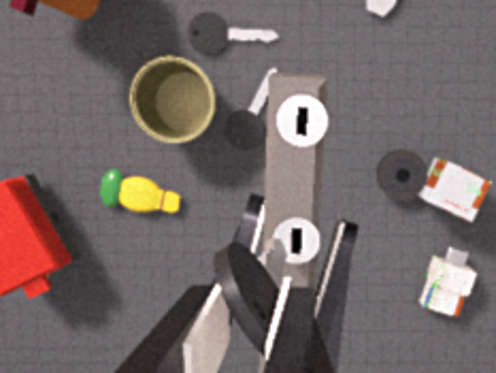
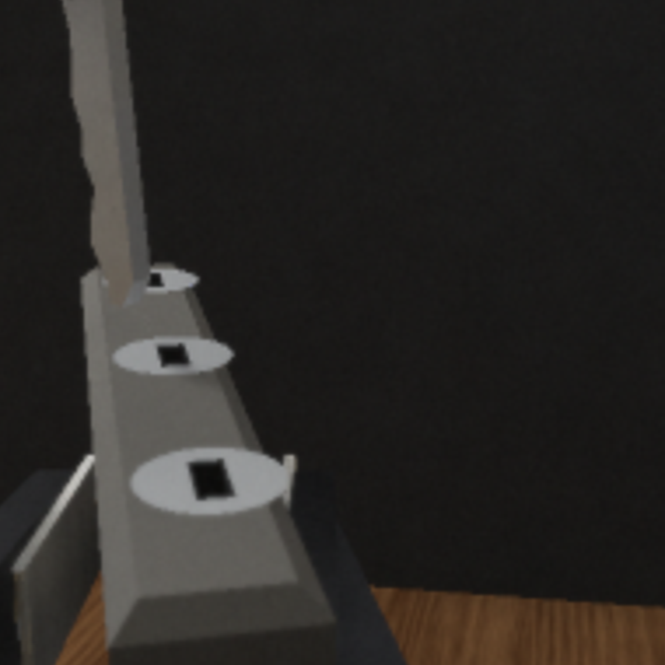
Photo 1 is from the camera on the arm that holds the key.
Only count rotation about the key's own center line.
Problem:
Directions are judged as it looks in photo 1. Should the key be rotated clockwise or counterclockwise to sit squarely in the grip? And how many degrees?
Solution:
Clockwise, 32 degrees

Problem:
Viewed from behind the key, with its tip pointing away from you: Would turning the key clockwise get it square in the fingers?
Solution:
Yes

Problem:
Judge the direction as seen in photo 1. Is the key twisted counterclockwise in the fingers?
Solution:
Yes
